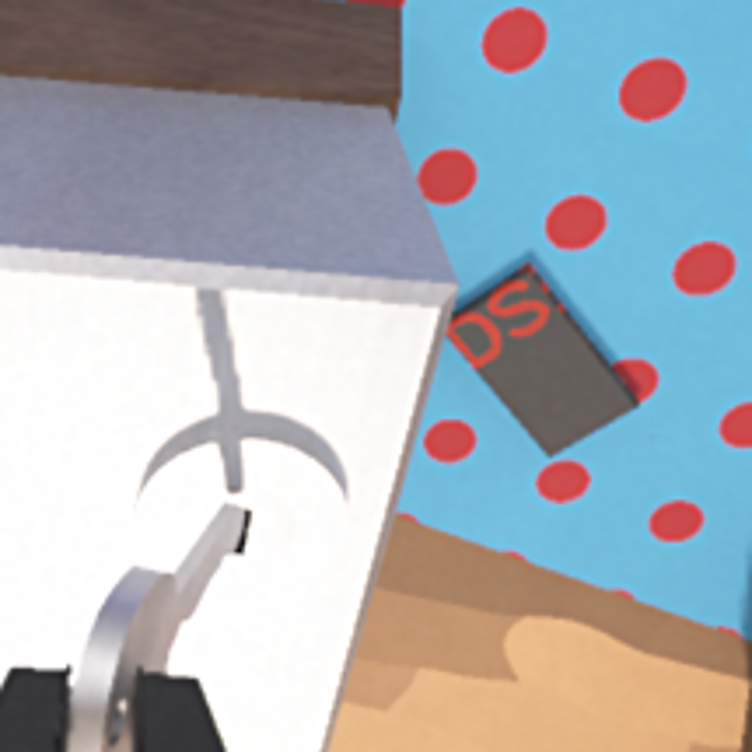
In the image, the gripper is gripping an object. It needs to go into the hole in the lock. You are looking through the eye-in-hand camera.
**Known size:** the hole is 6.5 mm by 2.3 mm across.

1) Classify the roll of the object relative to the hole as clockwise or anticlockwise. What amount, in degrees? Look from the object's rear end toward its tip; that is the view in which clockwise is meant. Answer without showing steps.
Anticlockwise, 3°
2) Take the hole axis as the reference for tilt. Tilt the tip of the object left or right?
Left
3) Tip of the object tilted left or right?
Right
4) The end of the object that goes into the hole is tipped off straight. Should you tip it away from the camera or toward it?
toward
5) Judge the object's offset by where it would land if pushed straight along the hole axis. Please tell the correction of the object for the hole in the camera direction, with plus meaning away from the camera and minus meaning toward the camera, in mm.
+3.6 mm
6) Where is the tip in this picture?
[235, 517]
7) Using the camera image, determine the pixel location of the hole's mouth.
[239, 532]
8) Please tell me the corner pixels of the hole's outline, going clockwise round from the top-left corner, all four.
[232, 506], [255, 508], [245, 557], [224, 555]
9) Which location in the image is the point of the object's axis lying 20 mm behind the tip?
[180, 599]
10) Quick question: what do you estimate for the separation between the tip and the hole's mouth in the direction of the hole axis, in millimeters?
2.3 mm
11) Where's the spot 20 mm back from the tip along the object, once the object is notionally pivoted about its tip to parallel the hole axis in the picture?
[245, 644]
